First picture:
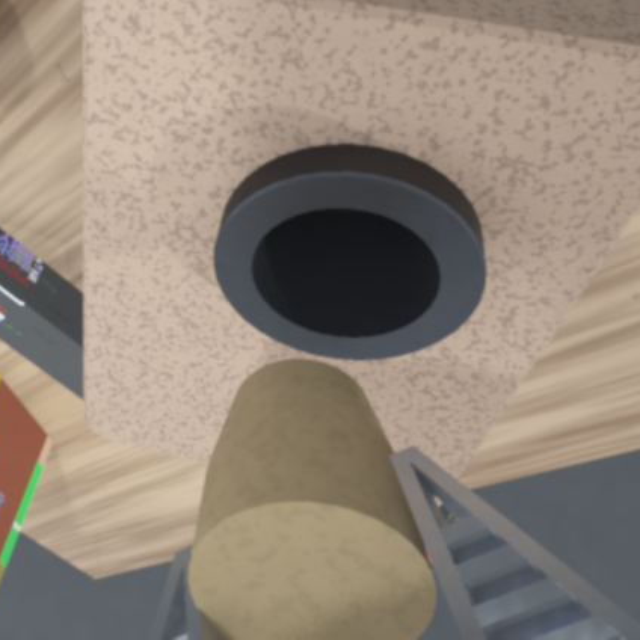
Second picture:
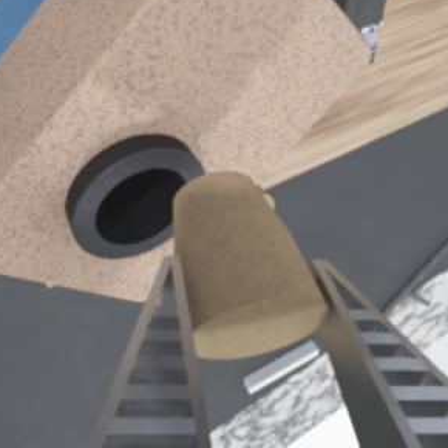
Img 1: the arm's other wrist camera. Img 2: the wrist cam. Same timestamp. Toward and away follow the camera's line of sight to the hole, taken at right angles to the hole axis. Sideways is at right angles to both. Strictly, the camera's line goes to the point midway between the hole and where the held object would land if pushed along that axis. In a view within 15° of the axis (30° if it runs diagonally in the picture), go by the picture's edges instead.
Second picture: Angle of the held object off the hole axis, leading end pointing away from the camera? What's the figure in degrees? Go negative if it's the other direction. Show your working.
If it were straight, the held object would be seen about 55° from end-on
It's seen about 58° from end-on
Its back end leans 58 - 55 = 3° away from the camera, so its leading end points towards the camera
=> -3

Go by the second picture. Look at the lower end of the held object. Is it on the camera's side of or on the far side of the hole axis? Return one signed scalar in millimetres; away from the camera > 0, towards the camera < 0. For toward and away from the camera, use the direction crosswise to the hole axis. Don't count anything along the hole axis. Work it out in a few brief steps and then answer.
The second picture: leading end at (214, 197), hole at (143, 207)
The first picture: leading end at (300, 413), hole at (342, 277)
Let g be the gap along the axis, d the offset away from the second picture's camera, and s the offset to the right in the second picture
s ≈ 15.5 mm
In the second picture it looks 6.0 mm out along the axis: 0.79 g + 0.61 d - 0.05 s = 6.0
In the first picture it looks 19.7 mm out along the axis: 0.71 g - 0.38 d + 0.59 s = 19.7
Solving: g = 12.3 mm, d = -4.8 mm
=> -4.8

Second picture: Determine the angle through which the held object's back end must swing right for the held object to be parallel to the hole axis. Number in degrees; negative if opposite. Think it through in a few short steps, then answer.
Leading end at (214, 197)
20 mm back along its center line: (242, 284)
If it were straight, that would be at (267, 269)
The difference has a component of 28.3 px left
At about 5.17 px/mm, that's 28.3 / 5.17 = 5.5 mm
Its back end leans asin(5.5 / 20) = 16° that way, so its leading end points right
=> 16
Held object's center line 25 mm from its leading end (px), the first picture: (307, 563)
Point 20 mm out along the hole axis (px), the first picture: (334, 395)
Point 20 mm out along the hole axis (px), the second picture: (179, 273)
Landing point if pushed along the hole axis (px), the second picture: (188, 163)
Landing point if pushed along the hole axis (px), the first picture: (308, 346)

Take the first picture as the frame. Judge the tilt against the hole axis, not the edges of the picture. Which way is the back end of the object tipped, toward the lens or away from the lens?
Toward the lens

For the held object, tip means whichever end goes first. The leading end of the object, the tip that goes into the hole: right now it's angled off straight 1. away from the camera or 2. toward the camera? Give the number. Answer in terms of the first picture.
1
